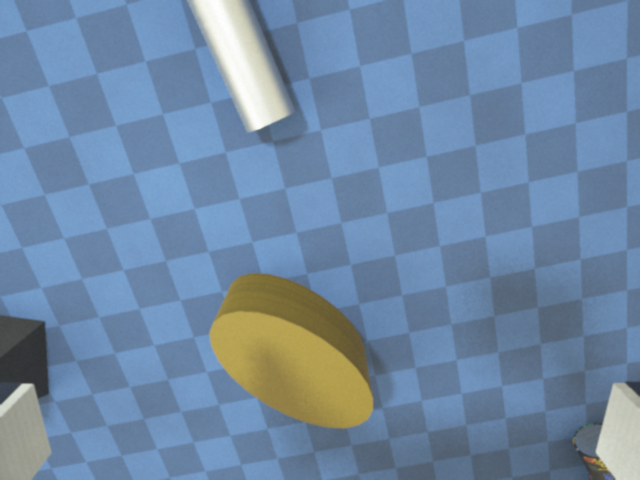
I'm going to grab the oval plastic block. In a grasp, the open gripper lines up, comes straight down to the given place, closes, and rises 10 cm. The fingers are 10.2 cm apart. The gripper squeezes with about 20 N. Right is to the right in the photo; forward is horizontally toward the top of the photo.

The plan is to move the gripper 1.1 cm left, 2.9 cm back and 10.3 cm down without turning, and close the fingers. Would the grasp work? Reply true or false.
false
